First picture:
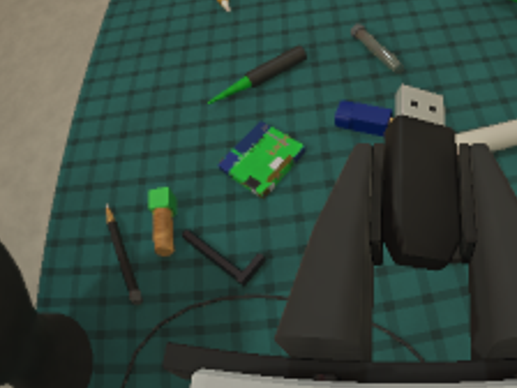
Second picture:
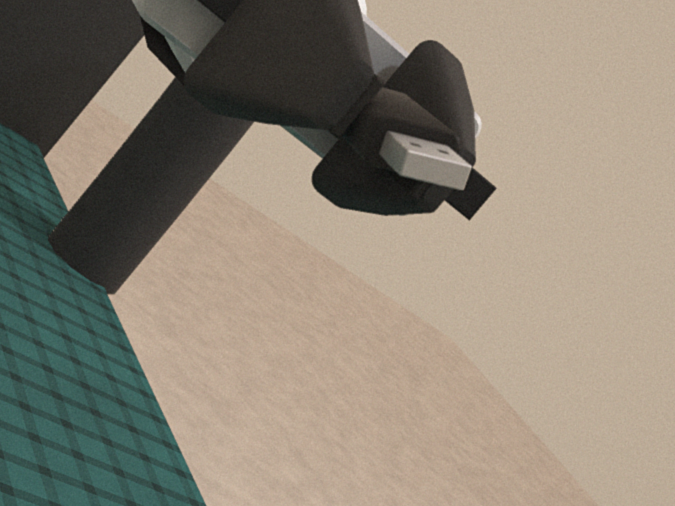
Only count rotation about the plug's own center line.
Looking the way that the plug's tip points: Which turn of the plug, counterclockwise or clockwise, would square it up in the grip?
Counterclockwise
